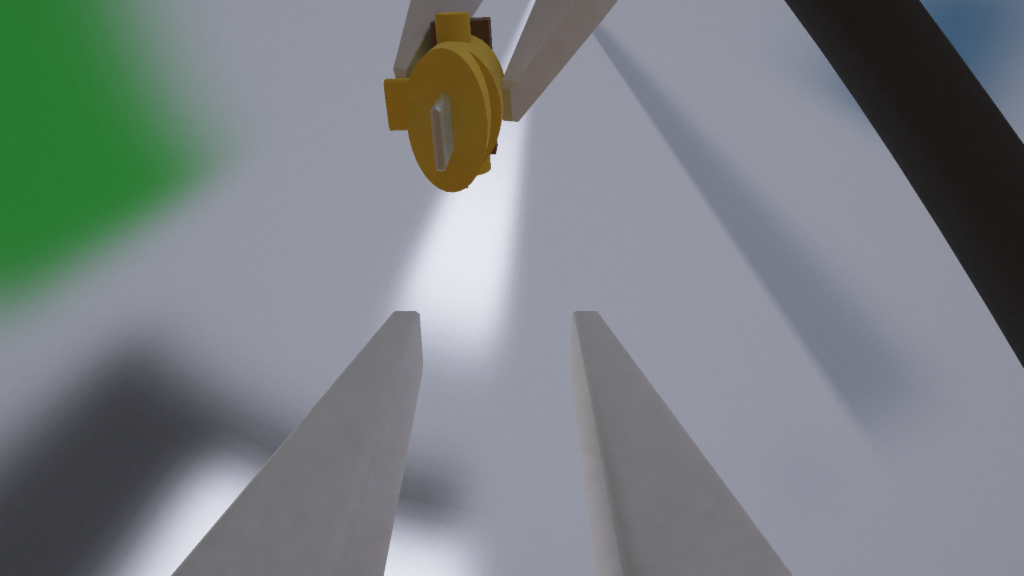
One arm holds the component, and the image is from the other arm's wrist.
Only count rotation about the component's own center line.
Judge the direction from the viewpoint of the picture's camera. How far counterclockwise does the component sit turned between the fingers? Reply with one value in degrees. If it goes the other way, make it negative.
6
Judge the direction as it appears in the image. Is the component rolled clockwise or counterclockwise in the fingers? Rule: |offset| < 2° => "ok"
Counterclockwise
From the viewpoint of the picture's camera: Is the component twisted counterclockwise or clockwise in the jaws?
Counterclockwise
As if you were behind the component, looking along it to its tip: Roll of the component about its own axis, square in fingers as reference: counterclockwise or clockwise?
Clockwise
